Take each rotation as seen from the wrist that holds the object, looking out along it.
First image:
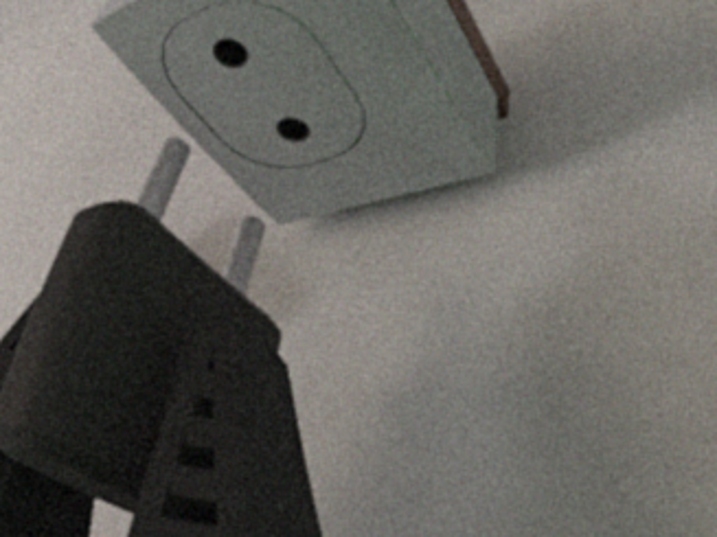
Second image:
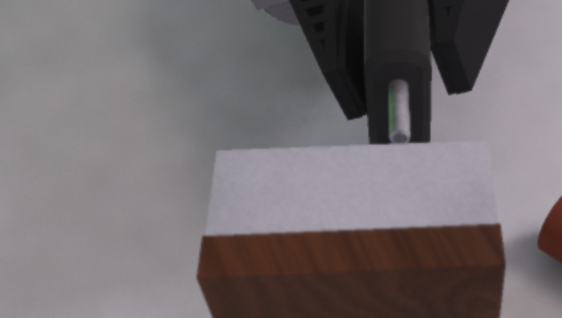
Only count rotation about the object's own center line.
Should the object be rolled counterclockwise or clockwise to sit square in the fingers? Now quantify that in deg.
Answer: 17° clockwise
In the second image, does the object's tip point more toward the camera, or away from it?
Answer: Toward
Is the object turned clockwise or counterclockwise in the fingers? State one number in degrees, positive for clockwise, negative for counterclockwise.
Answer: -17
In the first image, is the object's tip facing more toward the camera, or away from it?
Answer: Away
